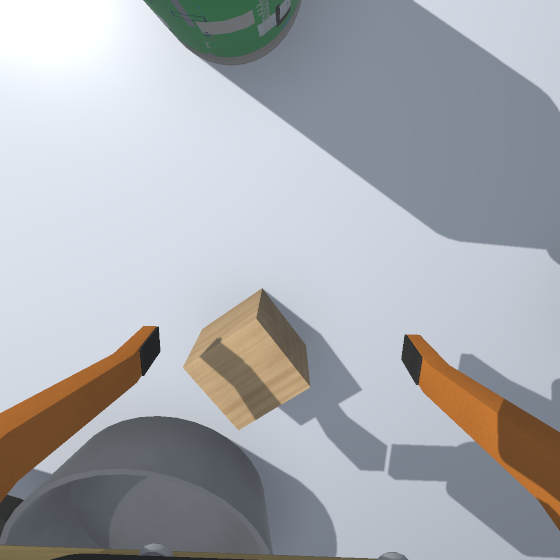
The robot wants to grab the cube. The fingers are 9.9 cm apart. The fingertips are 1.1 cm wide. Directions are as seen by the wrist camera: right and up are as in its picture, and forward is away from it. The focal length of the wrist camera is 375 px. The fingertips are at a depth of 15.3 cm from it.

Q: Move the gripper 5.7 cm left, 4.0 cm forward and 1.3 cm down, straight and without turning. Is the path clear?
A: No
